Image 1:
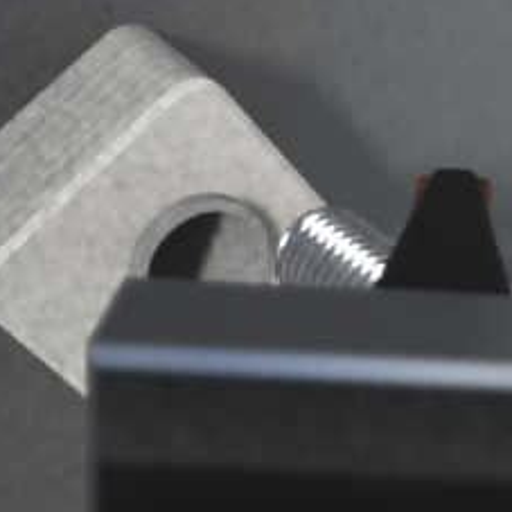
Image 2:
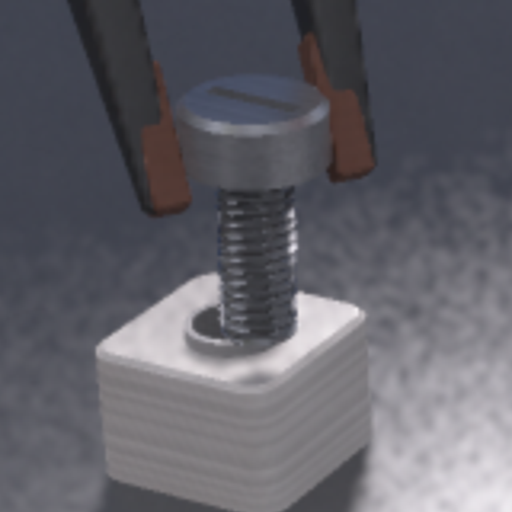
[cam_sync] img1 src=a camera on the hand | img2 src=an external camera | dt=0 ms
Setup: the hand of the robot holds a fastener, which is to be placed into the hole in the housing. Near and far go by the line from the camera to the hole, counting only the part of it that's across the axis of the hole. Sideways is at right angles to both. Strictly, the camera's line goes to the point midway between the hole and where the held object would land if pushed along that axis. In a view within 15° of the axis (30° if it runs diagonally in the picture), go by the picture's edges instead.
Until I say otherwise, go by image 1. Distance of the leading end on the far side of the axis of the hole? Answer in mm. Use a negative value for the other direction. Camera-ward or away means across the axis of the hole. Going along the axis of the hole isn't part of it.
7.5

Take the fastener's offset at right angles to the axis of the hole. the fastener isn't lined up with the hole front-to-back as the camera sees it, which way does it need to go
forward, toward the camera

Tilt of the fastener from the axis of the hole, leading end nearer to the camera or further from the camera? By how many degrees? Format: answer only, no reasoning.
Further, 3°

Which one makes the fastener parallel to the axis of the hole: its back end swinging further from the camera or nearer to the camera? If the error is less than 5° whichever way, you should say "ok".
ok
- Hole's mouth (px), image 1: [204, 267]
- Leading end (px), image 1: [319, 253]
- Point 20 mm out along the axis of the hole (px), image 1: [280, 352]
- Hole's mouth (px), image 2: [234, 320]
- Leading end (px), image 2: [259, 331]
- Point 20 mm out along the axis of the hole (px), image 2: [224, 205]
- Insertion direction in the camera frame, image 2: [0.00, 0.90, 0.43]
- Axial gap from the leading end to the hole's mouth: 3.7 mm
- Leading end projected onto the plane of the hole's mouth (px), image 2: [261, 352]
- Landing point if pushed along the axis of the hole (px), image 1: [305, 240]

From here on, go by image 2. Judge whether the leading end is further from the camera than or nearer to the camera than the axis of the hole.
Nearer

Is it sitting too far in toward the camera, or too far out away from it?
Too far in toward the camera
